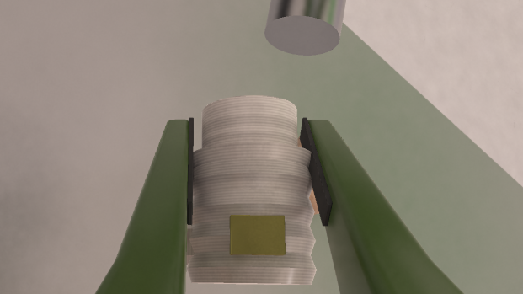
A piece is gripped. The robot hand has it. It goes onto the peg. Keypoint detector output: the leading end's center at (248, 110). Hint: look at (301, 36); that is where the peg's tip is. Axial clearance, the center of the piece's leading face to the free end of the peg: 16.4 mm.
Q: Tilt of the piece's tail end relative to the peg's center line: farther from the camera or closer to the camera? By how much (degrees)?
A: Farther, 4 degrees

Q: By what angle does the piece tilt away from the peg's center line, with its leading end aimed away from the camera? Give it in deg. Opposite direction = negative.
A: -4
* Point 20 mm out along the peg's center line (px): (285, 125)
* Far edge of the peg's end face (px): (296, 54)
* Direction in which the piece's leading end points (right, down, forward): [0.02, -0.99, 0.17]

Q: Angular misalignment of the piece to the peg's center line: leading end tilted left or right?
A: Left

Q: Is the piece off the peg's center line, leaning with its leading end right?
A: No
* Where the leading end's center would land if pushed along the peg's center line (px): (262, 41)
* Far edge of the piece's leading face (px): (247, 124)
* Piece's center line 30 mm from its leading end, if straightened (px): (221, 249)

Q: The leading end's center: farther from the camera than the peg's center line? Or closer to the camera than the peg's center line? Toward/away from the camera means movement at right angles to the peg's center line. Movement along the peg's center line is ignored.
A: Farther
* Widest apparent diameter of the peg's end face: 75 px
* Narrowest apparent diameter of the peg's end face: 39 px
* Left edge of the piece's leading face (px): (202, 111)
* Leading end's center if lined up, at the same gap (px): (288, 109)
